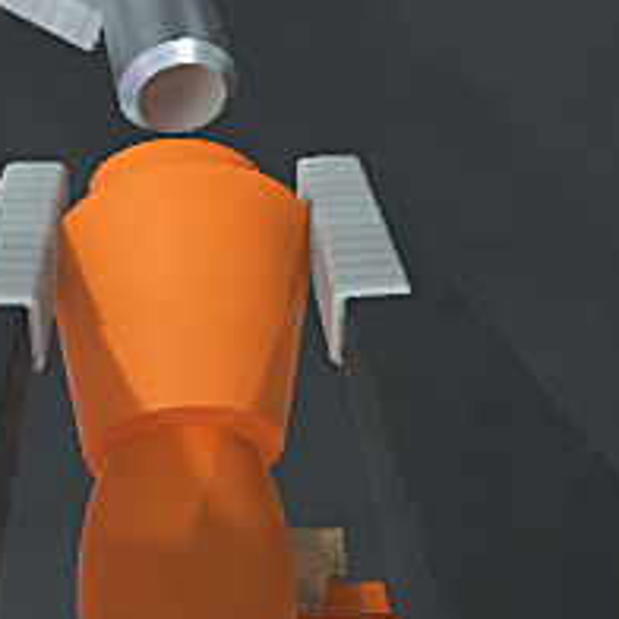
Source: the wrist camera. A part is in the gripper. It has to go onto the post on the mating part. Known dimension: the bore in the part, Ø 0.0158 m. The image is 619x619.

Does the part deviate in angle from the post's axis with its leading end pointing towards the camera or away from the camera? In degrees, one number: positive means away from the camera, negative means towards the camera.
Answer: -6
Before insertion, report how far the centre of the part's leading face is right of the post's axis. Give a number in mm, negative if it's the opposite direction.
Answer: -3.6
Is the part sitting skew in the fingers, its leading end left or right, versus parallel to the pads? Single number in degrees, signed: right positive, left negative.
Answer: 0
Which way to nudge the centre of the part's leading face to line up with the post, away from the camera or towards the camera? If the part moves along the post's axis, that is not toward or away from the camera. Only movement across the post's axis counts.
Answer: Towards
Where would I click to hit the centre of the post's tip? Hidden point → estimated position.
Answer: (181, 98)
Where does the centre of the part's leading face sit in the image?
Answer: (177, 192)
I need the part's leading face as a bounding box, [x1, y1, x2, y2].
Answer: [89, 137, 264, 240]
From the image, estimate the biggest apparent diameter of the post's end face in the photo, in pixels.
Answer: 90 px
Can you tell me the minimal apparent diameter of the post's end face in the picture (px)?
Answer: 67 px
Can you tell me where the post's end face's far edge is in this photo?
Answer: (189, 130)
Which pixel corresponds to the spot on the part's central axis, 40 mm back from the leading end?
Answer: (184, 510)
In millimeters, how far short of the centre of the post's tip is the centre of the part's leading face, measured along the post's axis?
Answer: 10.5 mm
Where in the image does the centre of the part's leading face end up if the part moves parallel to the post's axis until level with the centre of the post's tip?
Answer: (161, 134)
